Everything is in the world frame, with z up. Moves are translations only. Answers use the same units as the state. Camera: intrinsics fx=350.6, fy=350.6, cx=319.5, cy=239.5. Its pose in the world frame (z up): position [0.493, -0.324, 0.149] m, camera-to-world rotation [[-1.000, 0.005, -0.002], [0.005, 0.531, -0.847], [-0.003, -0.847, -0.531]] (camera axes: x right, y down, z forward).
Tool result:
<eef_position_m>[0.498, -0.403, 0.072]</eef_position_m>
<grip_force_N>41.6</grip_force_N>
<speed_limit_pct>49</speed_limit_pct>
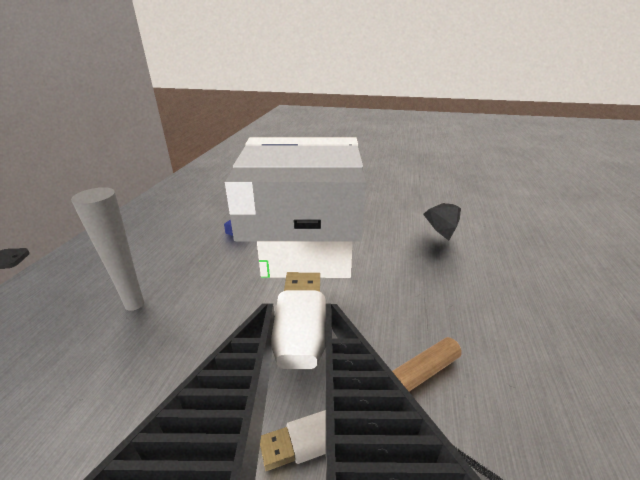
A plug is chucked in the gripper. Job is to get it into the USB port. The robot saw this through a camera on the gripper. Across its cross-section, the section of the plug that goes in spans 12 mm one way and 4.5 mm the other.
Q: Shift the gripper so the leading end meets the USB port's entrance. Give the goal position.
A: [0.498, -0.441, 0.072]
